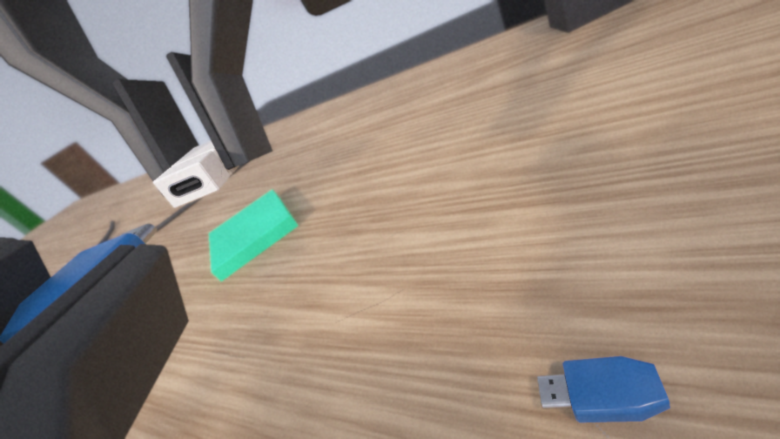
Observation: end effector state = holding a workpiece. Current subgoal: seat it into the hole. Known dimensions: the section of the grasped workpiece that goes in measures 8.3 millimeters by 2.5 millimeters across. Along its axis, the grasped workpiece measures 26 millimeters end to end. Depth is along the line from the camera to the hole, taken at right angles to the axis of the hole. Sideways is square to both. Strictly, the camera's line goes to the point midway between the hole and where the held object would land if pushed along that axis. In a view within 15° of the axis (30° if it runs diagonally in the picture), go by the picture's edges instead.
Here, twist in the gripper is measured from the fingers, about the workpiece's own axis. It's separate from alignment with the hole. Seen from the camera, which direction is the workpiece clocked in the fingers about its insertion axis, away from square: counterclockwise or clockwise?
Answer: counterclockwise
